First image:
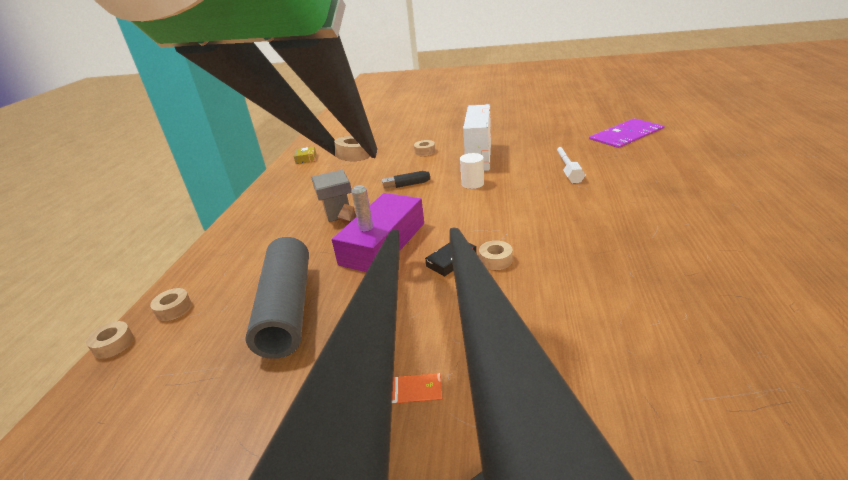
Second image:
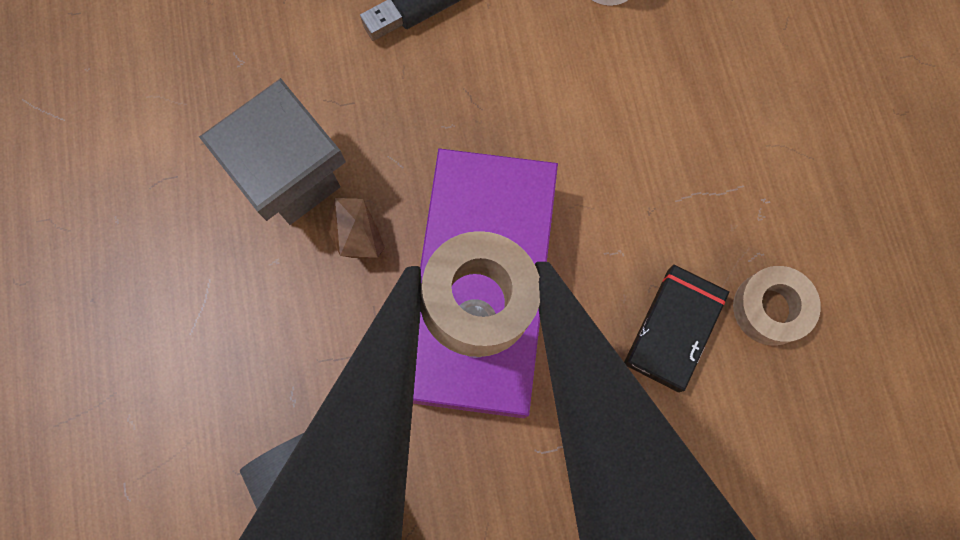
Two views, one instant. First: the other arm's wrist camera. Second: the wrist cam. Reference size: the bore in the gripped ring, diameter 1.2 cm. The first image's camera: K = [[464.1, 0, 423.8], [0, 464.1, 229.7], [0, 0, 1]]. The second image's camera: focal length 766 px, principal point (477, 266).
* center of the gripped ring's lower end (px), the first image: (352, 155)
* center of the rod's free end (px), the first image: (358, 187)
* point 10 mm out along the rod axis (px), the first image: (355, 174)
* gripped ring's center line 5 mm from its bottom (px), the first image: (352, 148)
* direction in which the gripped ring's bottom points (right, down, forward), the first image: [-0.05, 0.88, 0.47]
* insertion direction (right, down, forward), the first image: [0.10, 0.84, 0.53]
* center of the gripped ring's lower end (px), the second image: (476, 301)
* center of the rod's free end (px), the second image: (474, 320)
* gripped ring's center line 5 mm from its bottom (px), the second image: (479, 294)
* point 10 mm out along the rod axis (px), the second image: (474, 313)
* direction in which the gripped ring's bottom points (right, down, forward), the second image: [-0.12, 0.33, 0.94]
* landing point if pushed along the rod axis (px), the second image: (476, 319)
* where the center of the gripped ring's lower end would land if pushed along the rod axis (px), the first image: (359, 187)
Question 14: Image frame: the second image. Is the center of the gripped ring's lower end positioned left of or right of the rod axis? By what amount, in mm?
right, 0.4 mm
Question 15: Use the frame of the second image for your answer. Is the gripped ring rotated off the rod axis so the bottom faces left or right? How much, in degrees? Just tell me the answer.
left, 7°
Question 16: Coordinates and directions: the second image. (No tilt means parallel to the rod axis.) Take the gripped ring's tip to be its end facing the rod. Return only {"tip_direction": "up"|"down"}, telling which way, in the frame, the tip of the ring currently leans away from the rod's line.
{"tip_direction": "down"}
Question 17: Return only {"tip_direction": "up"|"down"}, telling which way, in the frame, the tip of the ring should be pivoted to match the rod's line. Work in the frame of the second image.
{"tip_direction": "up"}
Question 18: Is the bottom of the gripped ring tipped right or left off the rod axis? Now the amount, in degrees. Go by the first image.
left, 9°
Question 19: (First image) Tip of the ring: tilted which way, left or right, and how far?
9° to the left
